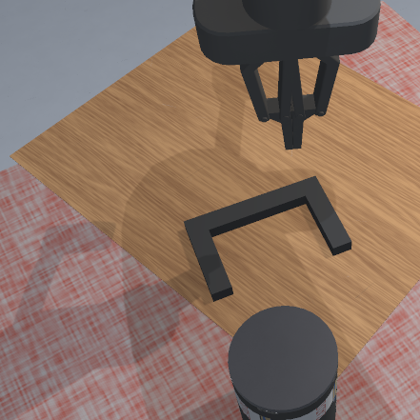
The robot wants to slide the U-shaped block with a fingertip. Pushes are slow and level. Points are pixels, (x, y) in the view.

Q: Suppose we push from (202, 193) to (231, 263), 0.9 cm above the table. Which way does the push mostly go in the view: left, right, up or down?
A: down

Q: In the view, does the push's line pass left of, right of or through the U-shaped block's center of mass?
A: Left of it

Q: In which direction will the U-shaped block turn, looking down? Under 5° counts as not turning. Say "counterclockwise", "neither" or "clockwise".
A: counterclockwise
